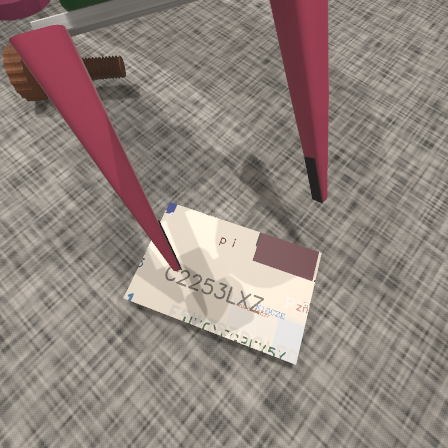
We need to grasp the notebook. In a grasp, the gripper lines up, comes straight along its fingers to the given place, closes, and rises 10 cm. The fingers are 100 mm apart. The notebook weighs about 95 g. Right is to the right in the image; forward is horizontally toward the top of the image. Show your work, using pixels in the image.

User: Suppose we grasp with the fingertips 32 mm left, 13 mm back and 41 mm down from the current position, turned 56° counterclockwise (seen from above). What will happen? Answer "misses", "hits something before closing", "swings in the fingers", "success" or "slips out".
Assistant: Open fingertips: [193, 337] and [214, 208]
Their height above the table: 11 mm
Way in: clear.
The fingers overlap it by 5 mm from their tips.
Width at the pads: 85 mm
Once gripped, the pads press on it about 15° from head-on.
Weight: about 95 g
Center of mass: [225, 276]
The pads can hold that.
Answer: success
